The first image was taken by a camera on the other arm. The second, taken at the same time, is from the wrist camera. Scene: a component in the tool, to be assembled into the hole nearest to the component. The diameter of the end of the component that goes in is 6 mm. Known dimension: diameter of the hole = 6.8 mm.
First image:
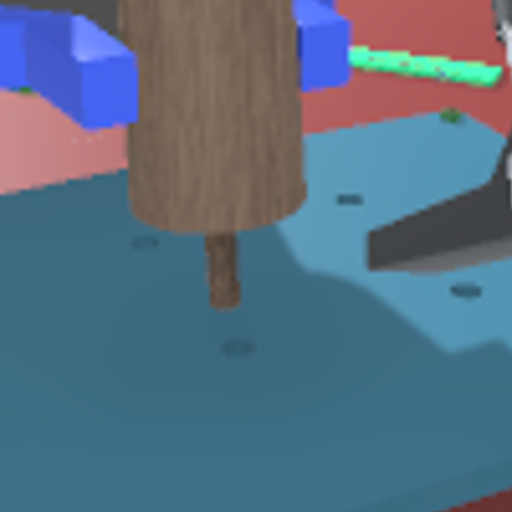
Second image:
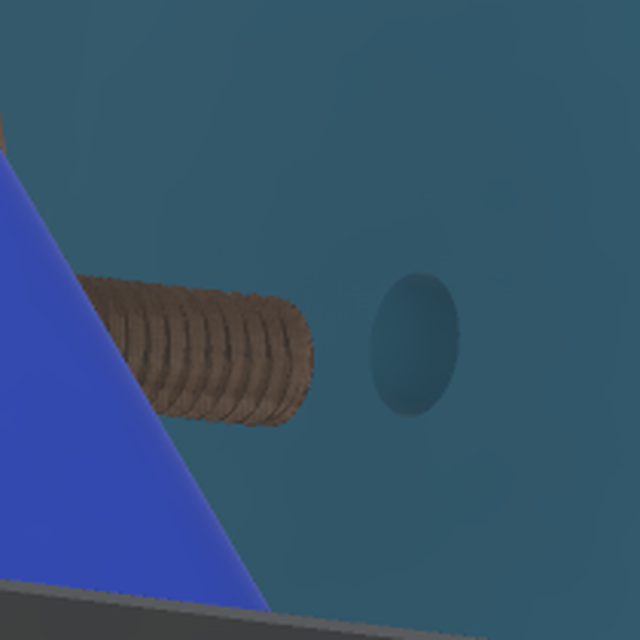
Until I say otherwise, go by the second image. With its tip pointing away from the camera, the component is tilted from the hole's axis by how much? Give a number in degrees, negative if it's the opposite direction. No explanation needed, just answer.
2

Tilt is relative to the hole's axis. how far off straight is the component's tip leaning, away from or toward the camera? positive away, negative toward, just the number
+2°

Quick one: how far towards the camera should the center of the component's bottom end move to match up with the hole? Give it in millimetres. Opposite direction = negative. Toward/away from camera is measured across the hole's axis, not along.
-2.6

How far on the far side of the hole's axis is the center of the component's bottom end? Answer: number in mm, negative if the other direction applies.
-2.6

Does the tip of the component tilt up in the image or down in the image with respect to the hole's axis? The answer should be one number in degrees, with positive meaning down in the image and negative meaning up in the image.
-1

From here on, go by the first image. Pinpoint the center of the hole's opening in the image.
x=237, y=347

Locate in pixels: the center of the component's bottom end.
x=225, y=303

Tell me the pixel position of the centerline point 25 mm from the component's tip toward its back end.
x=216, y=178

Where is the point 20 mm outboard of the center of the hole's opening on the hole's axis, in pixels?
x=234, y=252

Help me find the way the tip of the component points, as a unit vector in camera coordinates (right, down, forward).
[0.02, 0.87, 0.49]

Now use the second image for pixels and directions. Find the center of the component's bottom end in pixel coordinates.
x=276, y=362

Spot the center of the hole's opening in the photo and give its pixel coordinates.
x=413, y=344

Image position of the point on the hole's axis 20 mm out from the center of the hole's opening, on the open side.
x=9, y=287

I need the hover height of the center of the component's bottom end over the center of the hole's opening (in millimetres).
8.2

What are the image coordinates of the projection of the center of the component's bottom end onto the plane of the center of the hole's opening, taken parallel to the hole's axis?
x=443, y=385

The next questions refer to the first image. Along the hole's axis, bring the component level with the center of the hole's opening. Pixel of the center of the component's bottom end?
x=227, y=341
